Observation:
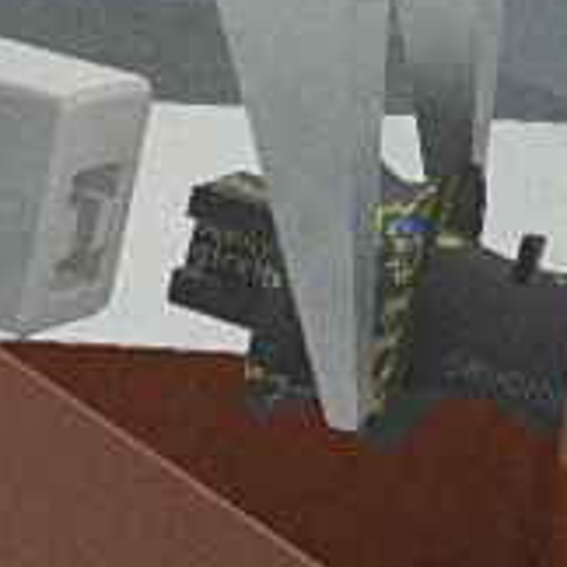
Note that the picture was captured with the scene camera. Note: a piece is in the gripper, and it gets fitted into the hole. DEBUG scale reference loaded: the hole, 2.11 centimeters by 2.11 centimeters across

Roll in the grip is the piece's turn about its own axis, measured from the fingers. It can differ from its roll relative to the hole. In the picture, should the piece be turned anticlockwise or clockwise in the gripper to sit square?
anticlockwise
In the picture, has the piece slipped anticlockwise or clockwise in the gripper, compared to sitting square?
clockwise
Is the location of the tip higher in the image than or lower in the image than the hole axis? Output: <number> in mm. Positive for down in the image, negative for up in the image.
-4.7
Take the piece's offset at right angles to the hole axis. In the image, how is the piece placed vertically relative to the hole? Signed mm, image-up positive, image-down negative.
+4.7 mm
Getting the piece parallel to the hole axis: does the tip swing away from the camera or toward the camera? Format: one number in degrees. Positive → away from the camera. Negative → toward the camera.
2
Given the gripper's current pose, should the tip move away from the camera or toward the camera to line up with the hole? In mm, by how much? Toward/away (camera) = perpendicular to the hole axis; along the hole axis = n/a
away, 1.1 mm
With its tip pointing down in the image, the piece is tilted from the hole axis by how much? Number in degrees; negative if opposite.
-2
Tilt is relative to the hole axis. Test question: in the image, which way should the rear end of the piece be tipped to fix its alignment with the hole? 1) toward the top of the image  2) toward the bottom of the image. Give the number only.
1
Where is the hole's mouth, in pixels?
(89, 230)
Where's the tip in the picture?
(200, 234)
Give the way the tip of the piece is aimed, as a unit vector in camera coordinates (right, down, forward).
[-0.91, -0.28, 0.32]
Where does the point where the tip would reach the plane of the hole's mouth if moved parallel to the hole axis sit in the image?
(95, 203)
